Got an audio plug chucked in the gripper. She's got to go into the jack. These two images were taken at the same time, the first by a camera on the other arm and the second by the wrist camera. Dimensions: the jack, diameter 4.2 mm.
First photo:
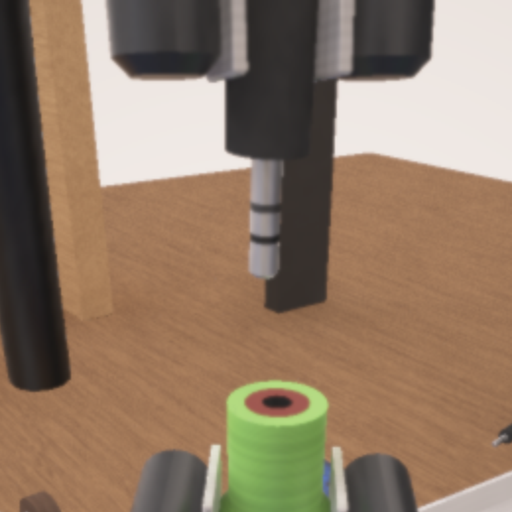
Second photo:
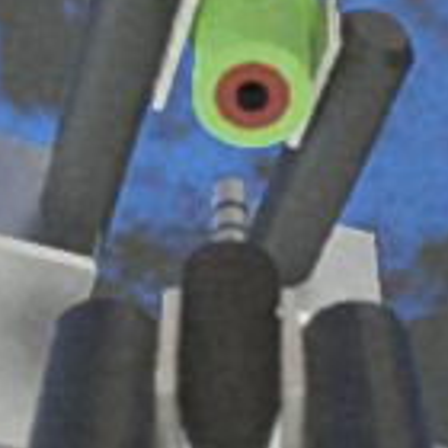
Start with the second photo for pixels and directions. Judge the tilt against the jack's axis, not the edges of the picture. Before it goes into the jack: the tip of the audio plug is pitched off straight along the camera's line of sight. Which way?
Toward the lens
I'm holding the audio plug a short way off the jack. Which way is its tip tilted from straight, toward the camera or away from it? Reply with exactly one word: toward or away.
toward
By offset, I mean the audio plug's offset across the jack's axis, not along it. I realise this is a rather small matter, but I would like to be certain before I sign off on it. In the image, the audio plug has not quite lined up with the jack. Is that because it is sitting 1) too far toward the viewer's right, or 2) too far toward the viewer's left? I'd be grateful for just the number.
2
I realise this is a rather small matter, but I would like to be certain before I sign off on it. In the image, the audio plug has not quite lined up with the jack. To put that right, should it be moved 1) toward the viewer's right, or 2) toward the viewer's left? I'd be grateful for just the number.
1
